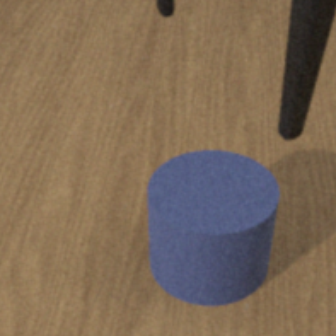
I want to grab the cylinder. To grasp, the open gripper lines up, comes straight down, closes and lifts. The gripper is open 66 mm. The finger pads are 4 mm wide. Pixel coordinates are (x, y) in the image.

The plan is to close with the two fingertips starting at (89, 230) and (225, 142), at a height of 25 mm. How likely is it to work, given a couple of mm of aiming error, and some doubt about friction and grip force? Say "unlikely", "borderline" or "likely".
unlikely
